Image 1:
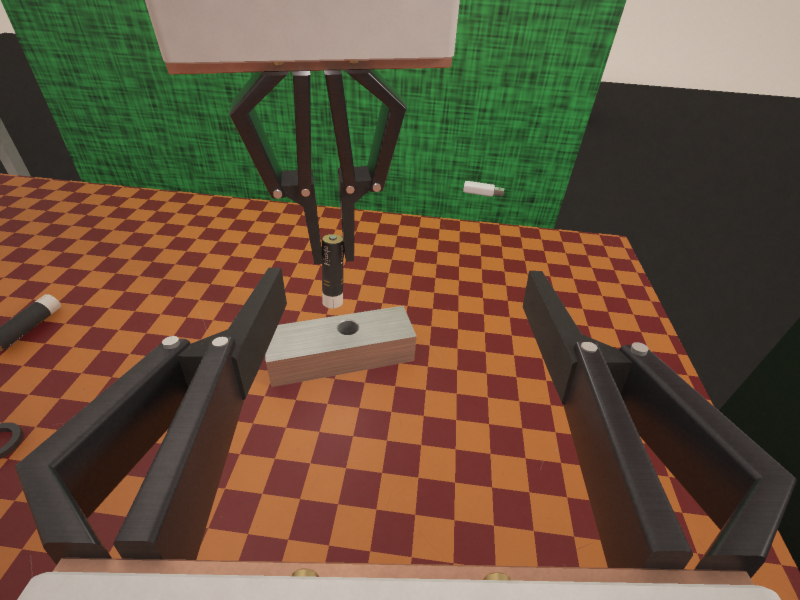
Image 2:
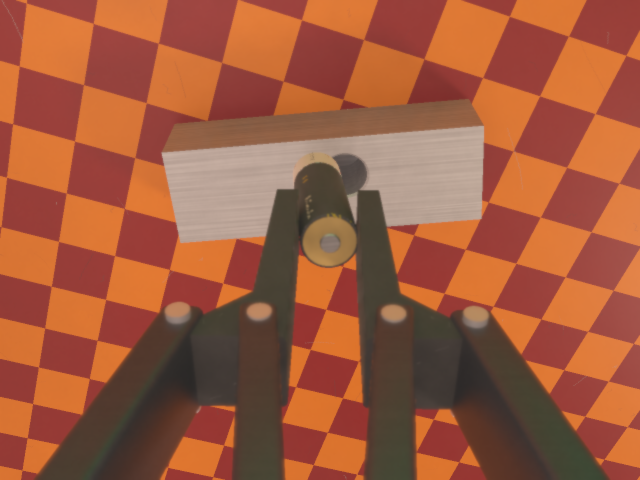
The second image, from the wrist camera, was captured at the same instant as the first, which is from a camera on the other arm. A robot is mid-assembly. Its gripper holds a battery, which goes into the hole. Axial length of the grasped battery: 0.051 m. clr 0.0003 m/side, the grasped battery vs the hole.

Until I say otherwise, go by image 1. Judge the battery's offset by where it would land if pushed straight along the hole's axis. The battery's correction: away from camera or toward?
Toward the camera.

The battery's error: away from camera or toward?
Away from the camera.

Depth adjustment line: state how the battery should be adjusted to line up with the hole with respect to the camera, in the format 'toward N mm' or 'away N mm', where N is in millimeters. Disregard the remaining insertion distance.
toward 7.8 mm

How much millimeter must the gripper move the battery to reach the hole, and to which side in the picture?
9.9 mm to the right

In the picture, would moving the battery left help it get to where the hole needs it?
No

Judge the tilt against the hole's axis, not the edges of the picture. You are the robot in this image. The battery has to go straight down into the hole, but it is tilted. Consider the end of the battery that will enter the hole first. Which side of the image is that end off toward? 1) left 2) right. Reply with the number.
1

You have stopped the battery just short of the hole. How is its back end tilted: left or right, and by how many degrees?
Right, 3°

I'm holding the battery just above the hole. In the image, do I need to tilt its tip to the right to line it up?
Yes

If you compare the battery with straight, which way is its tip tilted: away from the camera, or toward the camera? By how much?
Toward the camera, 6 degrees

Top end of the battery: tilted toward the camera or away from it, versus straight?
Away
